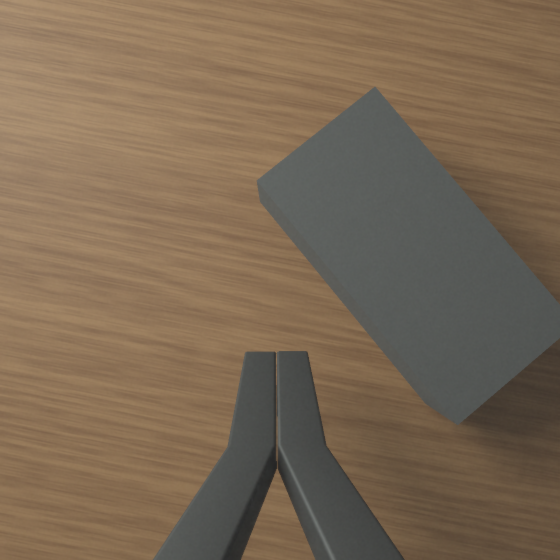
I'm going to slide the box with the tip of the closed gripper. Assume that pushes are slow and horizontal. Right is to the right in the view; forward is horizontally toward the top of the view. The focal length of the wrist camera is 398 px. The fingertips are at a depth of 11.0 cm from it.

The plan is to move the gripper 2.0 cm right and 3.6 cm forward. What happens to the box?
It slides, and turns clockwise by about 25° (seen from above).
